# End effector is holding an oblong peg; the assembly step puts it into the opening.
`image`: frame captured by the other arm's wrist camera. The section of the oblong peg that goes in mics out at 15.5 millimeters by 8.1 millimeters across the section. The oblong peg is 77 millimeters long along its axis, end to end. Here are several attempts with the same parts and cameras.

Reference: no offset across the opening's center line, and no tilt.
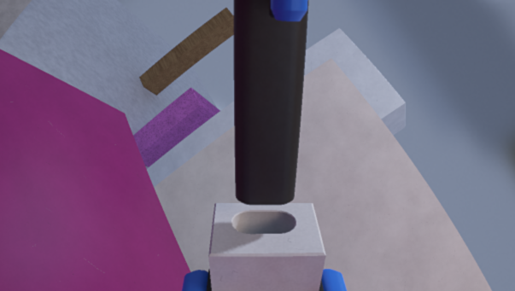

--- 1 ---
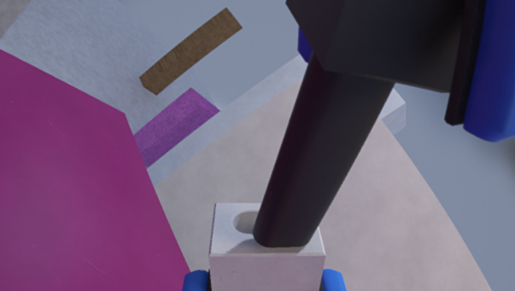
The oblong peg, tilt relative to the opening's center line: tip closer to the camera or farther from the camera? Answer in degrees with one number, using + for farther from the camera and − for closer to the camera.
15
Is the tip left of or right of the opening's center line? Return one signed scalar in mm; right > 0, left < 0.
4.8
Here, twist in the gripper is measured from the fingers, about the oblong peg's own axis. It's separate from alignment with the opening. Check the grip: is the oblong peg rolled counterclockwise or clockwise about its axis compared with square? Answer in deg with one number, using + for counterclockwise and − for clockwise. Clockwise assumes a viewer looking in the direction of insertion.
-16
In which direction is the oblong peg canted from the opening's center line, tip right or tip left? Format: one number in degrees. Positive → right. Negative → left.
-11
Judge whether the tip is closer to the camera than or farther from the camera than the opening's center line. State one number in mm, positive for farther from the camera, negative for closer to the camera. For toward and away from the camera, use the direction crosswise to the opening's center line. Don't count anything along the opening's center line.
-7.6

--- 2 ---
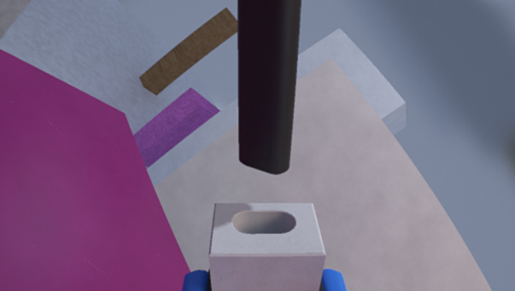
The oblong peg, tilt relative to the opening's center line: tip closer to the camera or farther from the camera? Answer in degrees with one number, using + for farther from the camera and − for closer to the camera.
5
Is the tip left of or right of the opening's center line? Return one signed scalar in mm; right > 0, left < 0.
-0.6
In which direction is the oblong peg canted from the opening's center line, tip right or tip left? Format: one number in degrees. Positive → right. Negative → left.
0
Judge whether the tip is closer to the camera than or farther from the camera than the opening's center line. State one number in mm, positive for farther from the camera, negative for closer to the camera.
13.2

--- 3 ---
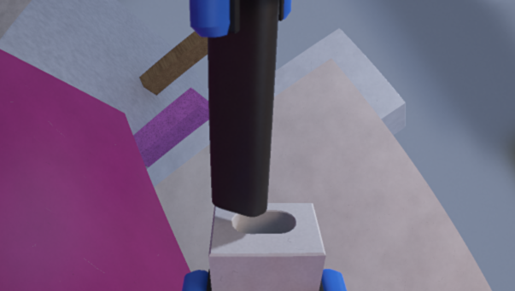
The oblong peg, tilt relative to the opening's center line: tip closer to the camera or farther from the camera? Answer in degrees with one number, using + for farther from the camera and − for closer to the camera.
0
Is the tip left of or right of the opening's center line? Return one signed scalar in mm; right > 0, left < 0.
-6.8
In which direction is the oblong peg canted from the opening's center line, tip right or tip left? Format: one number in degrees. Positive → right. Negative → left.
-1
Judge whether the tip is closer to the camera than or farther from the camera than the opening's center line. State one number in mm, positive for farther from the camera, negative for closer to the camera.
0.2

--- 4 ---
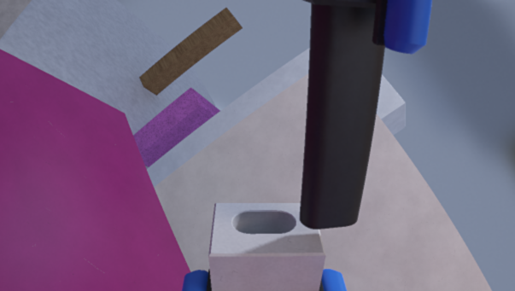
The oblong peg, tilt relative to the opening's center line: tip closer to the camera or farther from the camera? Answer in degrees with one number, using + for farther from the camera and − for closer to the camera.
2
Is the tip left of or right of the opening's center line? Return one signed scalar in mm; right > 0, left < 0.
17.0
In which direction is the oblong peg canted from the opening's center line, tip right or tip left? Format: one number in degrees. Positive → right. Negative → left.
1
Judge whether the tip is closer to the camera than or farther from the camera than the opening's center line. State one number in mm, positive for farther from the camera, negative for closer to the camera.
-3.5

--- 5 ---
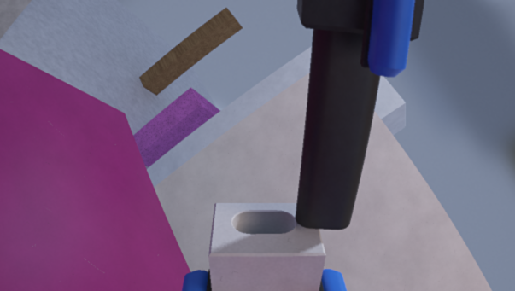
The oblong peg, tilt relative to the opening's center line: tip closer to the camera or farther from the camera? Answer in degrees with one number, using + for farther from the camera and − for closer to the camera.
3
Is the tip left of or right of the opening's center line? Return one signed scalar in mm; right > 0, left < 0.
16.0
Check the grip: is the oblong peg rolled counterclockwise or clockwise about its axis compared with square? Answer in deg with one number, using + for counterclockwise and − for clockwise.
-5
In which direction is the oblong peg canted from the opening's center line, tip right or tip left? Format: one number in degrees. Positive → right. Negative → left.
-1

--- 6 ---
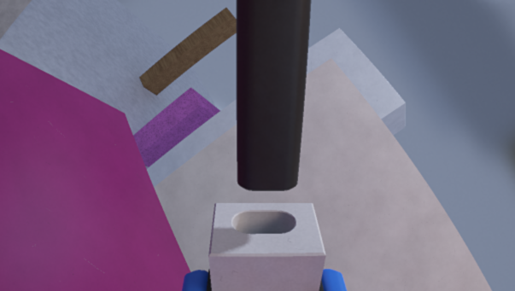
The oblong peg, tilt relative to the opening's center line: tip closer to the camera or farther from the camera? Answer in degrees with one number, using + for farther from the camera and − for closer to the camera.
0
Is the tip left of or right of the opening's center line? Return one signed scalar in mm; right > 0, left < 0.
0.5
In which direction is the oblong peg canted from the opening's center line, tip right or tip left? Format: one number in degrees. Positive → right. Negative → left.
0

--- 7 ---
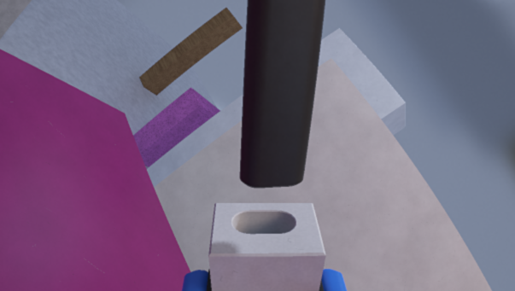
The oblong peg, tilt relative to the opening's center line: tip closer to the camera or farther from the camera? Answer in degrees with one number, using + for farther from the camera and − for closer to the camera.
-1
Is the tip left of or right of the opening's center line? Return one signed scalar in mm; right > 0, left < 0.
1.5
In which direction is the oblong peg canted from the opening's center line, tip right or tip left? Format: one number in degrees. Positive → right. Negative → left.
-2
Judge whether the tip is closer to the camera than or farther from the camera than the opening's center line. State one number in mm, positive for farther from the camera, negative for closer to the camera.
-4.4
